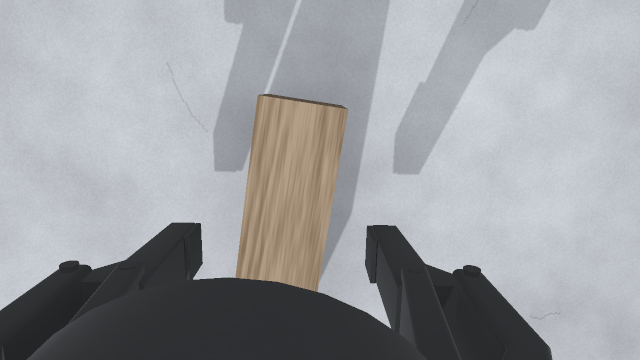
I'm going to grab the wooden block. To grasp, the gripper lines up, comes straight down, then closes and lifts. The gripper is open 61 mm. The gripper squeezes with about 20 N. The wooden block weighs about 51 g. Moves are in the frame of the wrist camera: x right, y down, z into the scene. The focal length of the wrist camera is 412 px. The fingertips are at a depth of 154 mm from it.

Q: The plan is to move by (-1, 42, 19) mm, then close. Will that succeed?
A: No

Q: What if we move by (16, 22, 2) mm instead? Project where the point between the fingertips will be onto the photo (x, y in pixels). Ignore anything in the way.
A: (327, 301)
